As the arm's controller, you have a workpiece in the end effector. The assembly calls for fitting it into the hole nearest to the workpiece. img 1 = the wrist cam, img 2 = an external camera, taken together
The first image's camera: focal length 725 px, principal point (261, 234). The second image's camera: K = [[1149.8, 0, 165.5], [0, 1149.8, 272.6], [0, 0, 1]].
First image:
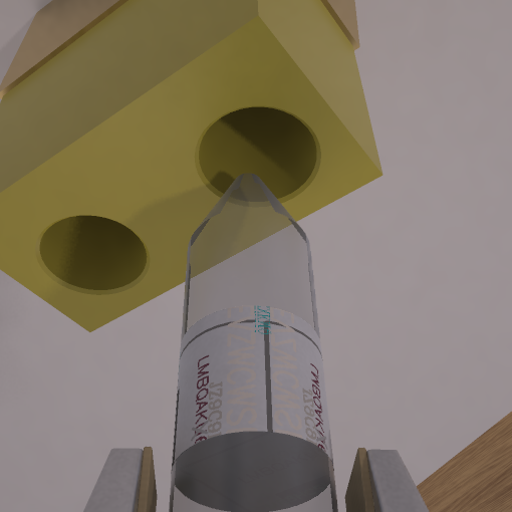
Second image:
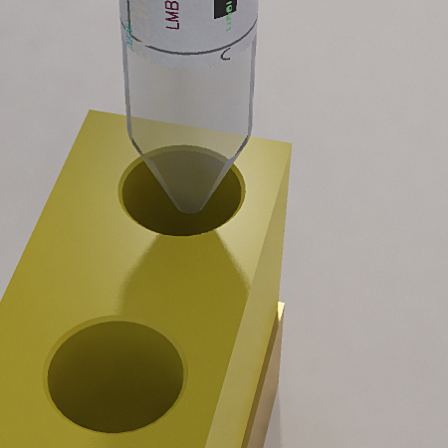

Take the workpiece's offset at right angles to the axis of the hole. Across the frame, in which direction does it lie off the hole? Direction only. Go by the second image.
right
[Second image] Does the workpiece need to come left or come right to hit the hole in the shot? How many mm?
Left, 1.9 mm
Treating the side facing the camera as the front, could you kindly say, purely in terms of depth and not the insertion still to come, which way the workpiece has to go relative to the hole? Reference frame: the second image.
Toward the back
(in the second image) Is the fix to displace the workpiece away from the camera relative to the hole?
Yes
